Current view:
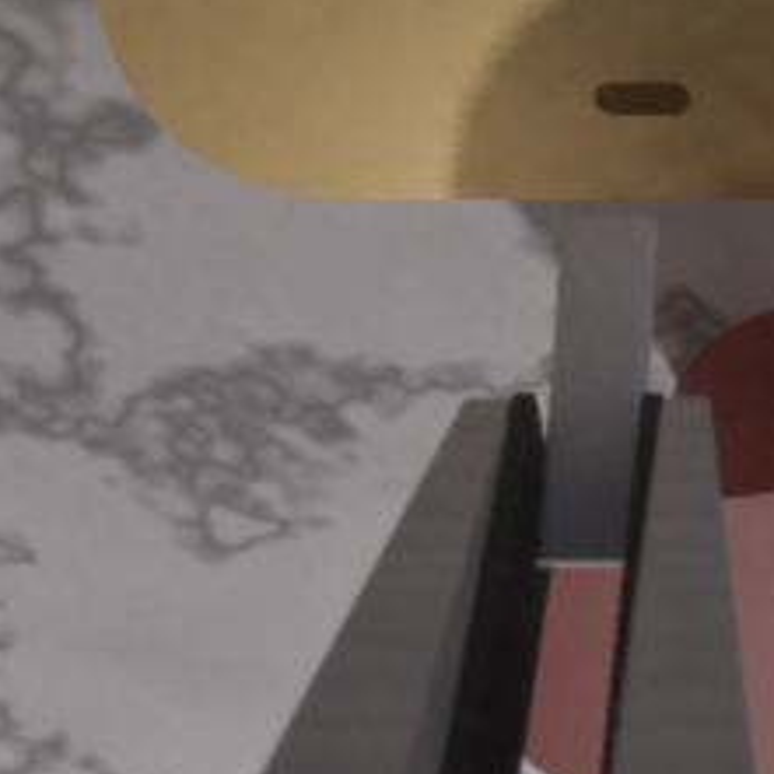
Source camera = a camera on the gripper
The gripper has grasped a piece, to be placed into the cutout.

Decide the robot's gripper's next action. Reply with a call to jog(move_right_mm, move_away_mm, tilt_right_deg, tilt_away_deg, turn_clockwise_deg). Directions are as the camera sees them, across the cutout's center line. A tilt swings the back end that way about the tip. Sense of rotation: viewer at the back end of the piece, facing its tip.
jog(1.2, -2.4, -5, -26, 0)
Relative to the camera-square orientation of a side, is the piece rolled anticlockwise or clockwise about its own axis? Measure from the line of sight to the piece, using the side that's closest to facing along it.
anticlockwise
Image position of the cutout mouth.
(642, 99)
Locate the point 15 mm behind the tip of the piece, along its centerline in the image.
(597, 414)
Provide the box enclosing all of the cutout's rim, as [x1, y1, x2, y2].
[593, 82, 691, 115]
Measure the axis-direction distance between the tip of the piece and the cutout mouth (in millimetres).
12.8
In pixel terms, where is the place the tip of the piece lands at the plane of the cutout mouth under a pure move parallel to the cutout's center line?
(625, 118)
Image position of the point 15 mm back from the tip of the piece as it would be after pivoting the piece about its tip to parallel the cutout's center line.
(586, 371)
